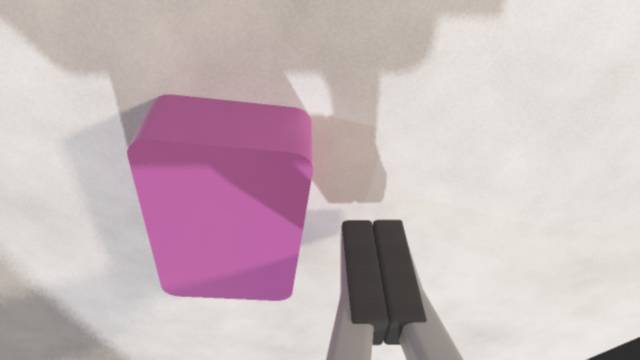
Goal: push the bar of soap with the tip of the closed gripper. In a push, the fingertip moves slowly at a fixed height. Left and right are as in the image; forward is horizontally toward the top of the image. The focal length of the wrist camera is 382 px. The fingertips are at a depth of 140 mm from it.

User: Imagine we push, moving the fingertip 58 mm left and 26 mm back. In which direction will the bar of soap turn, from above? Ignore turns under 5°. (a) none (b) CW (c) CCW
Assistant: b
